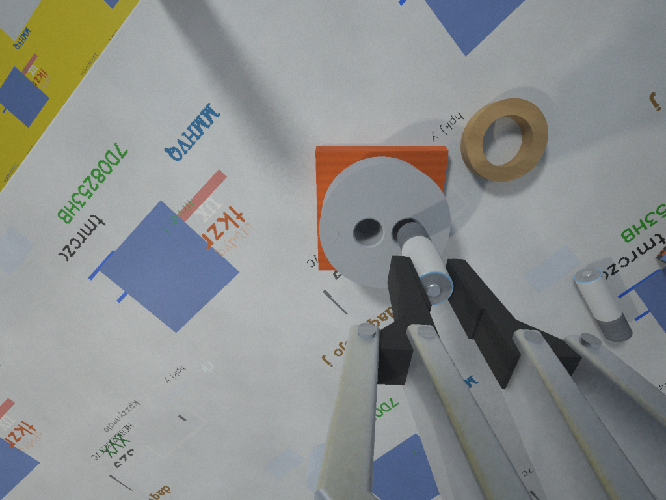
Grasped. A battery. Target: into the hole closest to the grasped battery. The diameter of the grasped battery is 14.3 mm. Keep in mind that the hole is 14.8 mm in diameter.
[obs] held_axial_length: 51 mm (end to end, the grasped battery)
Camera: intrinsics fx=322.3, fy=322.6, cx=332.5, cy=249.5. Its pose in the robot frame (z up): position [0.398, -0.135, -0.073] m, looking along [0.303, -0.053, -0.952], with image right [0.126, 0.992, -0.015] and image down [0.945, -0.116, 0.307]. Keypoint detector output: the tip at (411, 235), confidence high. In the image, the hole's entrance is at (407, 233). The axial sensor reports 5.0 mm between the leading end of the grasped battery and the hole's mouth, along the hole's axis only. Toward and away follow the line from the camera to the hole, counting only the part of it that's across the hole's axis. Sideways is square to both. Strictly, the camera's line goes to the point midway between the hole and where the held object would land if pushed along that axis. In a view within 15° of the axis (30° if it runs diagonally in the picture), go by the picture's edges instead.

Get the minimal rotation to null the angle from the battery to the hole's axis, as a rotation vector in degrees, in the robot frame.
[-3, -2, 0]
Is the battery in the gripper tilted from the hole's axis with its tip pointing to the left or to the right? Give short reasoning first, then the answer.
Tip at (411, 235)
50 mm back along its center line: (433, 289)
If it were straight, that would be at (441, 284)
The difference has a component of 9.5 px to the left
At about 2.89 px/mm, that's 9.5 / 2.89 = 3.3 mm
Its rear end leans asin(3.3 / 50) = 4° that way, so its tip points to the right
=> Right
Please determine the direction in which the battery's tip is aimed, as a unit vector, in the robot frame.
[-0.12, 0.07, -0.99]
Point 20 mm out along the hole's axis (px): (416, 248)
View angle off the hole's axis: 23 degrees
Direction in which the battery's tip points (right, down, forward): [0.07, -0.42, 0.90]
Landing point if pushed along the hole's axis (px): (409, 231)
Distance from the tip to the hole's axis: 1.3 mm
